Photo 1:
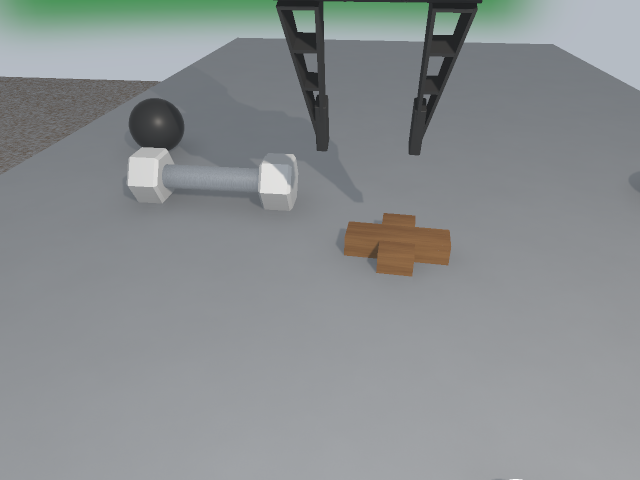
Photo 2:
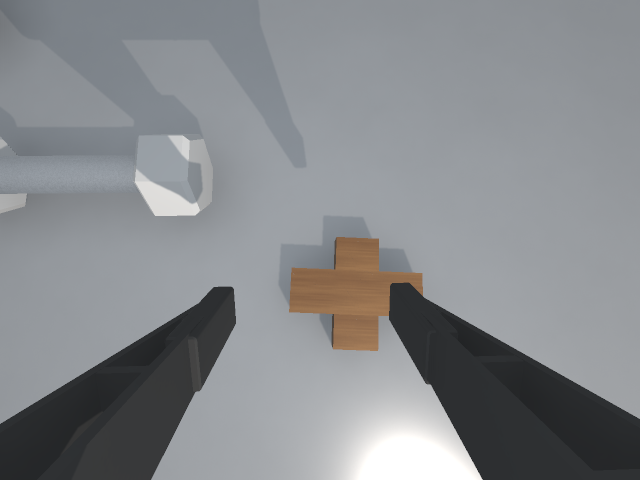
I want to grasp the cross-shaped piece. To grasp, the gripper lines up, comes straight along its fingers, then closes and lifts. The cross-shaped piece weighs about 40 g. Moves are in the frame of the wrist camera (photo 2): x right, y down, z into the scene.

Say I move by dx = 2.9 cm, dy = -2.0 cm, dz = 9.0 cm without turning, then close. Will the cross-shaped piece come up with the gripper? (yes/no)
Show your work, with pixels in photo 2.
Open fingertips: (313, 249) and (400, 247)
Their height above the table: 0.9 cm
Way in: clear.
The fingers overlap it by 1.2 cm from their tips.
Width at the pads: 2.9 cm
Once gripped, the pads press on it head-on.
Weight: about 40 g
Center of mass: (354, 292)
The pads can hold that.
Answer: yes

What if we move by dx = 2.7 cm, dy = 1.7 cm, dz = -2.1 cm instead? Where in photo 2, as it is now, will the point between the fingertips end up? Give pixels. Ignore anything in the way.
(392, 369)

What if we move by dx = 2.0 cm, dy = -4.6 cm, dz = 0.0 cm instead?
(364, 187)
